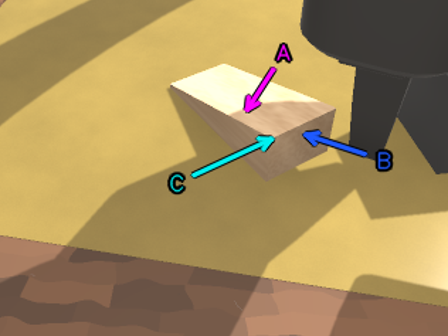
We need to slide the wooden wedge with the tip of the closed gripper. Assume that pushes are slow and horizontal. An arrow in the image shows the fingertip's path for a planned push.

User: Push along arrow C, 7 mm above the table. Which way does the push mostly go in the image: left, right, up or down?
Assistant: right

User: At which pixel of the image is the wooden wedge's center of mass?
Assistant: [257, 115]

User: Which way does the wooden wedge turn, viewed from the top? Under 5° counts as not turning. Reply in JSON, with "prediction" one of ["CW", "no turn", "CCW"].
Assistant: {"prediction": "CCW"}
